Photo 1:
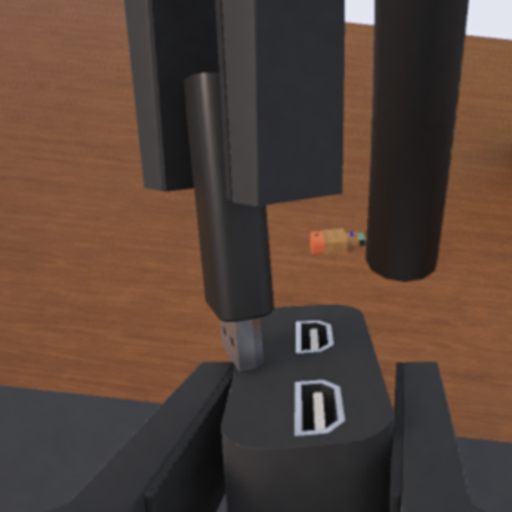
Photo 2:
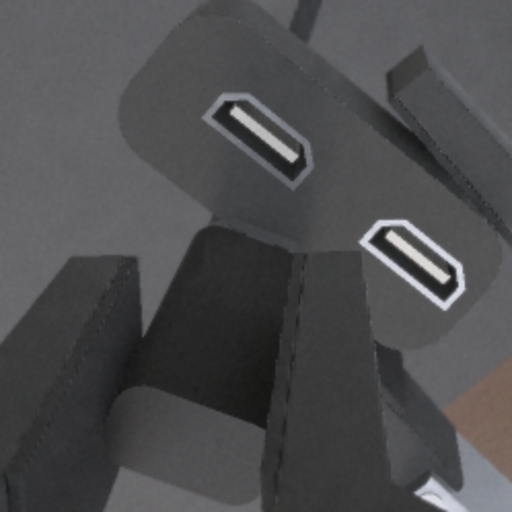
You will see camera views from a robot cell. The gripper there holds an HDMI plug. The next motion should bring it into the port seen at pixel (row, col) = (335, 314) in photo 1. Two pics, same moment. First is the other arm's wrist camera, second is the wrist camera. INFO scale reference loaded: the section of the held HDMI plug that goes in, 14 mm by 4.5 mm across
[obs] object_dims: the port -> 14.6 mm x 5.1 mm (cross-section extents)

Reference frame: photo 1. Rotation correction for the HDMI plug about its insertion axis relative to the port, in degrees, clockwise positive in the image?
+18.4
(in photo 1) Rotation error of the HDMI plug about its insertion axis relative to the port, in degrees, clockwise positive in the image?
-18.4
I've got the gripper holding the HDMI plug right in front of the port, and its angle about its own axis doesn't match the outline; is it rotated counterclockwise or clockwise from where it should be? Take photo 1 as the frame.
It's rotated 18.4° counterclockwise from where it should be.
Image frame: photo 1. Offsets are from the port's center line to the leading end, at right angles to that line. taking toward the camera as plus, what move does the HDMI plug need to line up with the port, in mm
-8.6 mm
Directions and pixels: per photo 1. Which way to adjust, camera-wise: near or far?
Far.
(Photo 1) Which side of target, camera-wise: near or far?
Near.
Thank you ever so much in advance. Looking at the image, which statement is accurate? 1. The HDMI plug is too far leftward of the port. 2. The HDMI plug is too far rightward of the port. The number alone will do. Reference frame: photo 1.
1
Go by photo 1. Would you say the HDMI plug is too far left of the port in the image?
Yes
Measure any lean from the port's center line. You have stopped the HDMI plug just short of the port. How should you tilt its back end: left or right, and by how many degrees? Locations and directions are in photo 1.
Right, 2.0°
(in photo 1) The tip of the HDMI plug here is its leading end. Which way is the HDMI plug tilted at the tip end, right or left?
Right
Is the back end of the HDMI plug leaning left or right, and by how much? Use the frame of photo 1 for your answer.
Left, 2.0°
